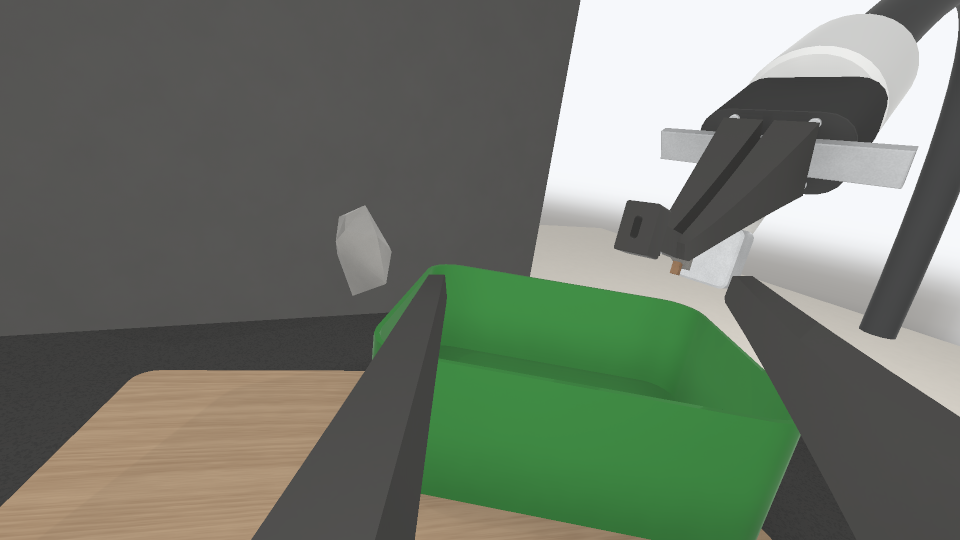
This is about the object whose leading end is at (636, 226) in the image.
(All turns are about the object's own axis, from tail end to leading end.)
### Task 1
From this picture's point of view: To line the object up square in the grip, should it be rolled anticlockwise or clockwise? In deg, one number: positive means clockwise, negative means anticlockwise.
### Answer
4

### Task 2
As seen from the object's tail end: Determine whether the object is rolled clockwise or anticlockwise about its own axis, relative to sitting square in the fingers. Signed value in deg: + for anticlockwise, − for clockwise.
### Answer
-4
